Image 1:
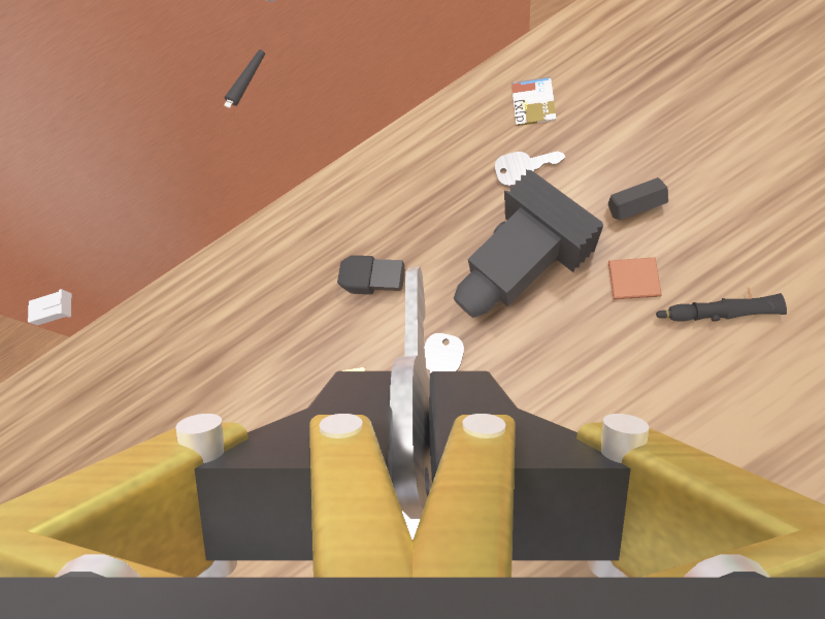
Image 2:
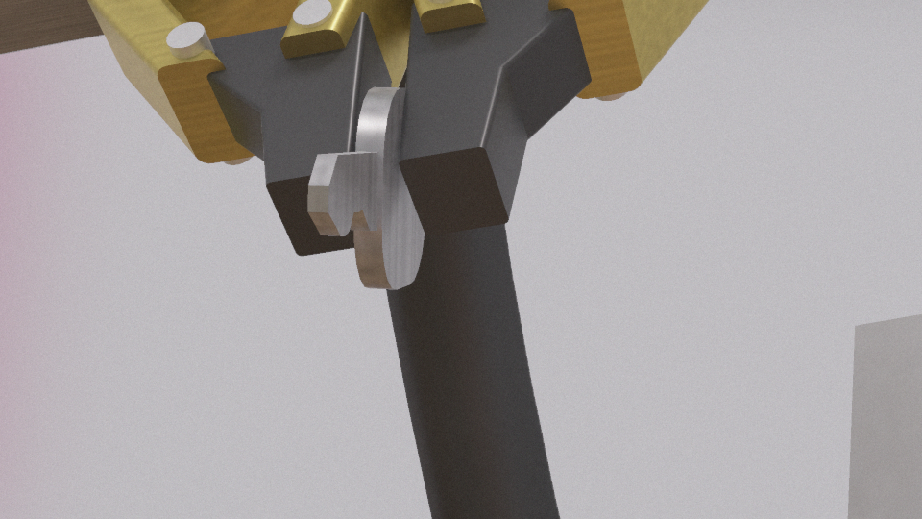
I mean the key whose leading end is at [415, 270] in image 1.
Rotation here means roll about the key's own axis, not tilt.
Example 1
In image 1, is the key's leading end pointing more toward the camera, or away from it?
Away
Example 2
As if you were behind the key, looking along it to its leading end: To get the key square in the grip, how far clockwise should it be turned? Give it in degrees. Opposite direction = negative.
11
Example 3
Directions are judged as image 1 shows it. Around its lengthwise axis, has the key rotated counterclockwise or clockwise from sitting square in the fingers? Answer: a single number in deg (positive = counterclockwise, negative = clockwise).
11
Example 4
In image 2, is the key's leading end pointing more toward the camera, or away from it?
Toward
